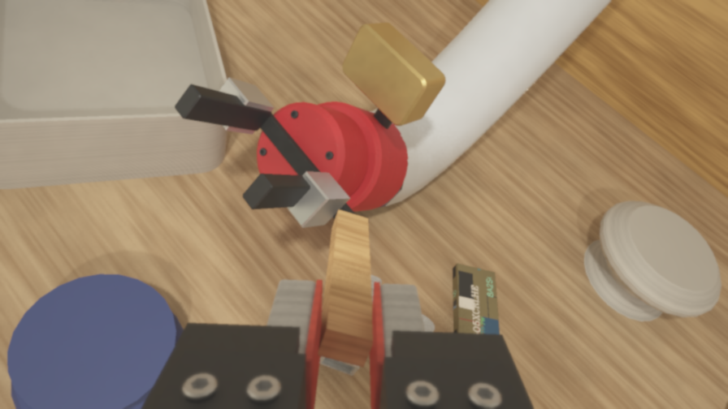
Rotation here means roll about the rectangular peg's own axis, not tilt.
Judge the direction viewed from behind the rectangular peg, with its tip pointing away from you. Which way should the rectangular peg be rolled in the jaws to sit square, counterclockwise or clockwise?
counterclockwise
